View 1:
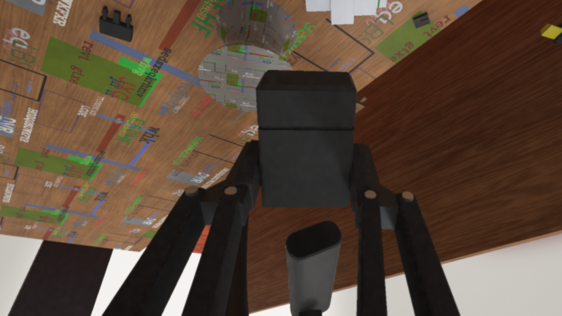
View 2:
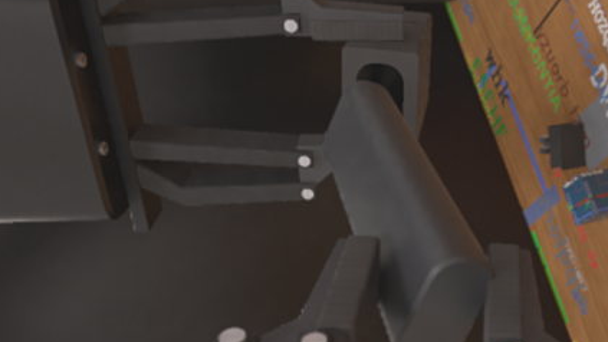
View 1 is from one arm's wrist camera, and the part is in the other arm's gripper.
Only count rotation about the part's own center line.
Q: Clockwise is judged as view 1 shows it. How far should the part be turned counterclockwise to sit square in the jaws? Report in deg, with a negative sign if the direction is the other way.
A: -23.6
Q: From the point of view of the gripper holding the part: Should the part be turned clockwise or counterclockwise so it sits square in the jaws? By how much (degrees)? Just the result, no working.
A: Counterclockwise, 23.6°
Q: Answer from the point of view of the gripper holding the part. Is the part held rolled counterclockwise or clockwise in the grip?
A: Clockwise
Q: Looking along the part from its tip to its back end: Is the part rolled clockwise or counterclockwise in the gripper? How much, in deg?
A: Counterclockwise, 23.6°
